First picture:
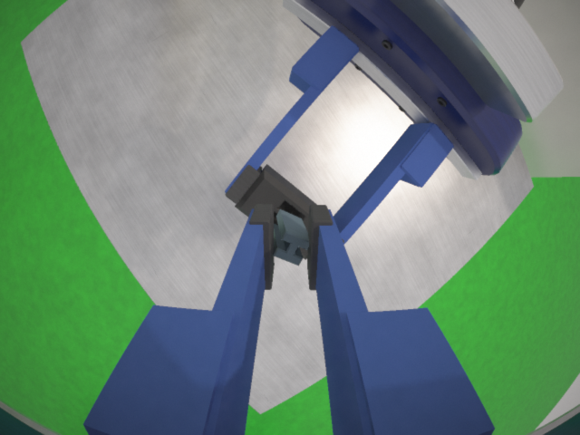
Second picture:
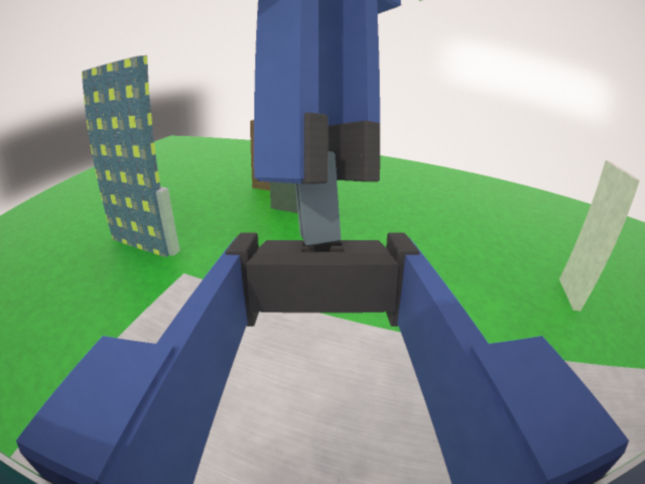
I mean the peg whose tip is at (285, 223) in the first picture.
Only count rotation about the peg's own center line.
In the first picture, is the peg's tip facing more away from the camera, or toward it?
away
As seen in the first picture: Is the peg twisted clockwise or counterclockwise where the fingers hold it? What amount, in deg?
26 degrees clockwise
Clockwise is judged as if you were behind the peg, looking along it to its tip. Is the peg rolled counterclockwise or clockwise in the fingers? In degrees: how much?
26 degrees clockwise
